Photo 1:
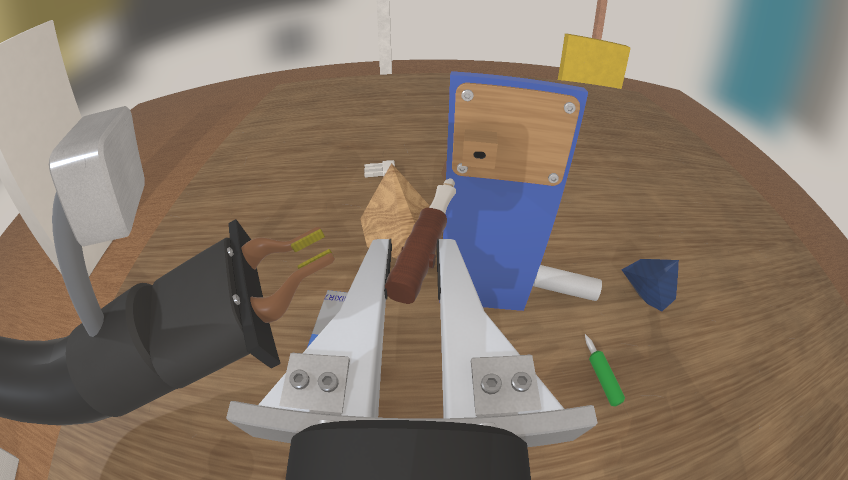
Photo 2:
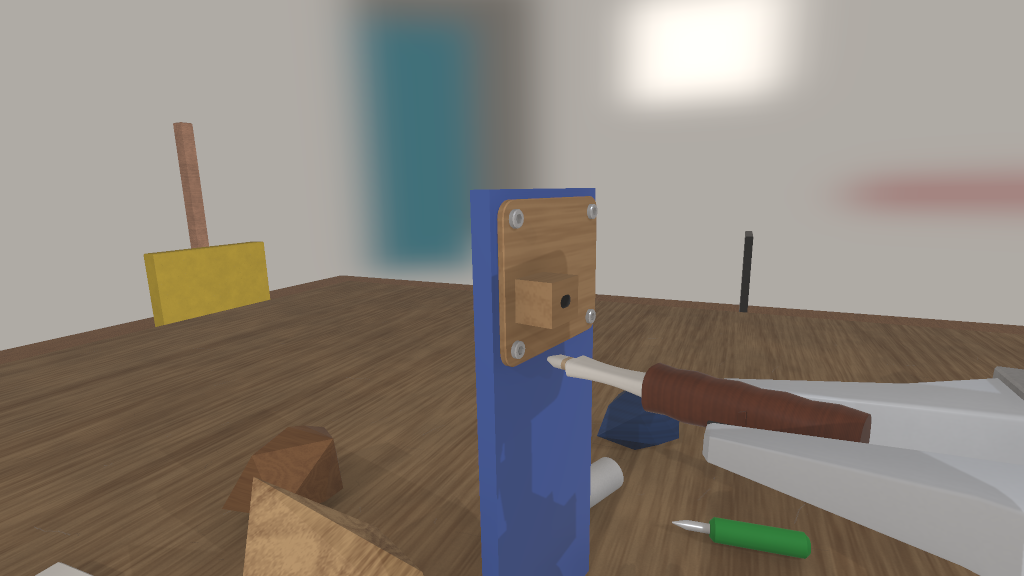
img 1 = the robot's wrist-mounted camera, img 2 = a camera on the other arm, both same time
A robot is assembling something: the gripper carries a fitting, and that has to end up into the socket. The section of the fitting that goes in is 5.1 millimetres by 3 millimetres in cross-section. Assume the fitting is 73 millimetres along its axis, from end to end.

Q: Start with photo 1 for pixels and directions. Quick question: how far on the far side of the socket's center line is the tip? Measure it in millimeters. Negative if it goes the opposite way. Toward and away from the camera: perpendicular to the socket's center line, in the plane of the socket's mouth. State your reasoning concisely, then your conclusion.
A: Photo 1: tip at [451, 179], socket at [479, 155]
Photo 2: tip at [549, 358], socket at [565, 301]
Let g be the gap along the axis, d the offset away from photo 1's camera, and s the offset to the right in photo 1
s ≈ -12.4 mm
In photo 1 it looks 12.3 mm out along the axis: 0.47 g + 0.88 d + 0.07 s = 12.3
In photo 2 it looks -2.4 mm out along the axis: 0.88 g + 0.12 d + 0.47 s = -2.4
Solving: g = 2.0 mm, d = 13.9 mm
=> 13.9
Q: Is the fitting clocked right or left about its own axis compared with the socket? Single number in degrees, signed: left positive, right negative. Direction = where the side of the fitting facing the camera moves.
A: 0
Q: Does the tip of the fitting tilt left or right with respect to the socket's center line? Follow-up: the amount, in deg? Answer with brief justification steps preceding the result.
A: Tip at [451, 179]
50 mm back along its center line: [420, 247]
If it were straight, that would be at [439, 252]
The difference has a component of 20.0 px left
At about 2.68 px/mm, that's 20.0 / 2.68 = 7.5 mm
Its tail end leans asin(7.5 / 50) = 9° that way, so its tip points right
=> right, 9 degrees
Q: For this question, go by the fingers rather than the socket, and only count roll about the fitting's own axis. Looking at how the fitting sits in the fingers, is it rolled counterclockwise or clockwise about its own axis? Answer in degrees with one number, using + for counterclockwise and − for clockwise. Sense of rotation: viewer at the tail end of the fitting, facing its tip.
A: 0
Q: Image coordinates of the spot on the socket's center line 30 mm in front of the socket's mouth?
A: [478, 191]
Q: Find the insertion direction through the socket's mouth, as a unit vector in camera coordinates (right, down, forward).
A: [0.14, -0.67, 0.72]
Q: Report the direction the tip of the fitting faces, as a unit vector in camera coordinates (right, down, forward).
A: [0.29, -0.64, 0.71]
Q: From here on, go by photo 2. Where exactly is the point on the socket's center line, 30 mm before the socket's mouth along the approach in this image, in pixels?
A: [665, 314]
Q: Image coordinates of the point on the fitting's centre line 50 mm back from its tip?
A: [732, 408]
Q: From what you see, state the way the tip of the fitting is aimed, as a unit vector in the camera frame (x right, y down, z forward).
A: [-0.71, -0.11, 0.70]
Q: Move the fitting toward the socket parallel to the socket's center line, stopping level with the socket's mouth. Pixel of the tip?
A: [543, 357]
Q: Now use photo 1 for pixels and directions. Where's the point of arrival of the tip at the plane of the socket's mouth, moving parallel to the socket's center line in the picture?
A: [451, 177]
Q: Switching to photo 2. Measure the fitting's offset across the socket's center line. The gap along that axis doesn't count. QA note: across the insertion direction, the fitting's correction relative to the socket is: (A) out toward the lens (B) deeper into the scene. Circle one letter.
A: B
